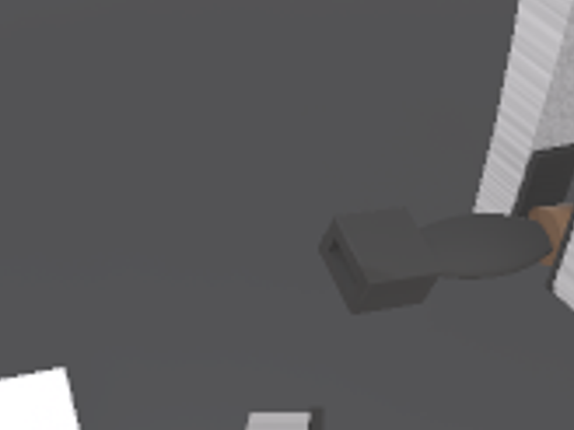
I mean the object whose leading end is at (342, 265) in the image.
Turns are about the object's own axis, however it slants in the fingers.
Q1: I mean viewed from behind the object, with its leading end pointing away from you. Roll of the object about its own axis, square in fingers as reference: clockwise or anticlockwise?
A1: Anticlockwise
